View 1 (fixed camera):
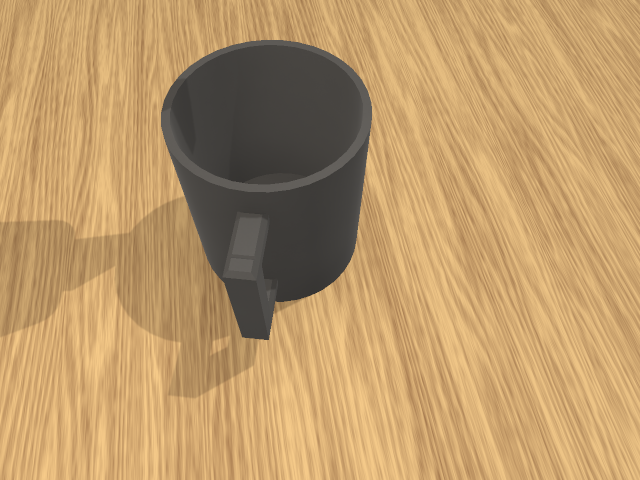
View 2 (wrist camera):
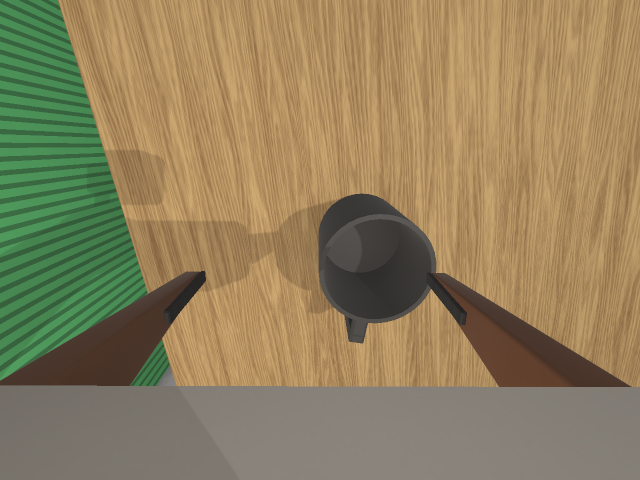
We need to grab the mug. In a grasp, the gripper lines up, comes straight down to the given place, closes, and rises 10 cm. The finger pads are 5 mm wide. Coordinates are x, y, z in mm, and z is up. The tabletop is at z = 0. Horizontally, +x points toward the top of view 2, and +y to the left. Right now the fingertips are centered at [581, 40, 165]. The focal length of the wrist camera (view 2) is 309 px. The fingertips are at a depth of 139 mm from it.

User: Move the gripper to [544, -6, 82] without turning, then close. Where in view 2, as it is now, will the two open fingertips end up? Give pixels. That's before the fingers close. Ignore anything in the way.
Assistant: [312, 275] and [445, 276]

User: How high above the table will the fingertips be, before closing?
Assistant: 82 mm

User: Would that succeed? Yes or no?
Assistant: Yes

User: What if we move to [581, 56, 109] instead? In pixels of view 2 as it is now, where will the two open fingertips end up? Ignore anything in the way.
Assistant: [210, 239] and [368, 240]

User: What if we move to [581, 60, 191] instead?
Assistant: [125, 303] and [393, 305]

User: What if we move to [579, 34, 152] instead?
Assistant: [228, 267] and [428, 269]

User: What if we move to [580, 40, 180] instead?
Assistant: [192, 290] and [436, 291]

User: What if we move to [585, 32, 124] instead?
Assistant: [243, 239] and [416, 241]

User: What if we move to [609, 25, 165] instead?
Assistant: [233, 213] and [467, 215]

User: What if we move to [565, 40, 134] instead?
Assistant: [228, 279] and [404, 280]

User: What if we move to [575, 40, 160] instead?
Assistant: [211, 281] and [421, 282]
